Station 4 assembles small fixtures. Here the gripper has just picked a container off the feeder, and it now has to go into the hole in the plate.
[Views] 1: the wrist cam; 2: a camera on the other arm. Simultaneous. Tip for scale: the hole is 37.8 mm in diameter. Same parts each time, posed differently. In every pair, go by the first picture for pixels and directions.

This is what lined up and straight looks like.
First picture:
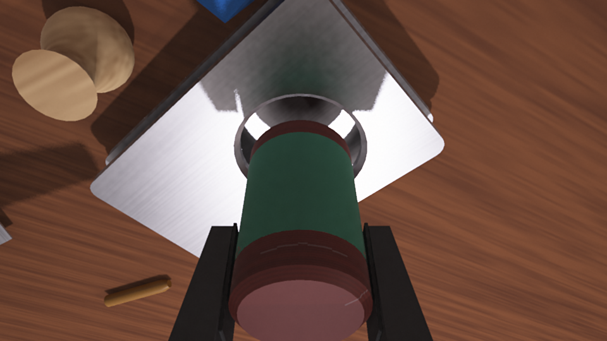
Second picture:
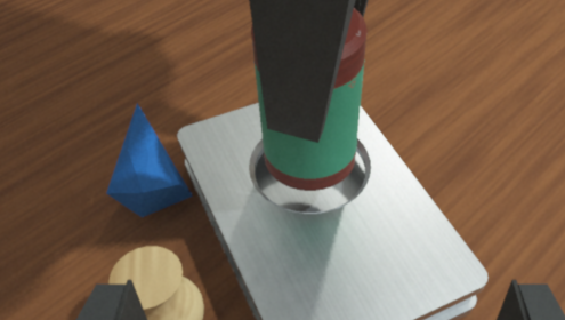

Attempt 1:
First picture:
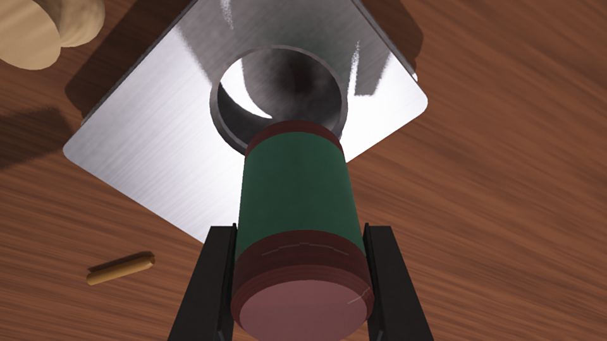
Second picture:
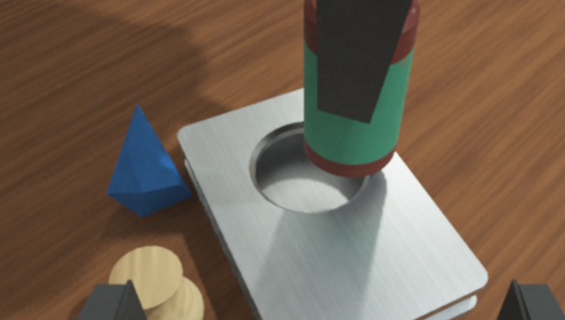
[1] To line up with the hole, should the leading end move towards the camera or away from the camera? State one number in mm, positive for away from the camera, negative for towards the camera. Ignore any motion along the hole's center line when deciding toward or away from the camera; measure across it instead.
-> -11.8
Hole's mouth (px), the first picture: x=279, y=111
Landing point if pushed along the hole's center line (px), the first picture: x=294, y=144

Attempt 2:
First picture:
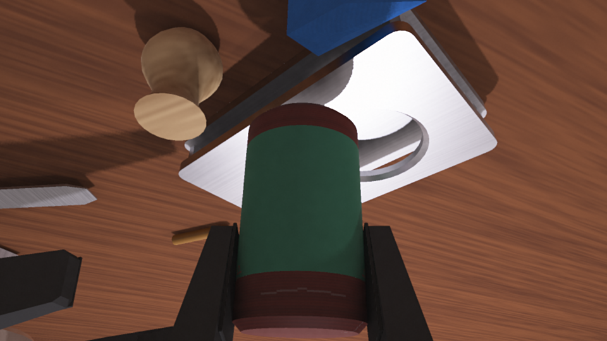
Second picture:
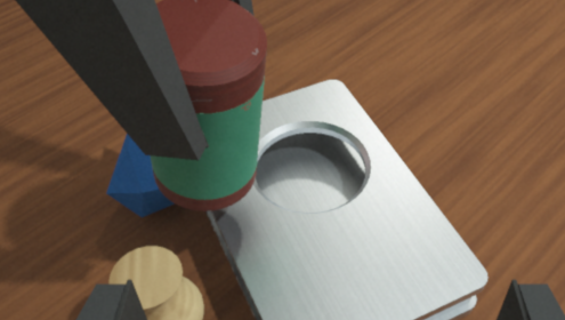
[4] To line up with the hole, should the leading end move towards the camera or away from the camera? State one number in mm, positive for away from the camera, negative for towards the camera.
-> 28.6
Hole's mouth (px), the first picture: x=368, y=149
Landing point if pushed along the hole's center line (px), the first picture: x=302, y=96
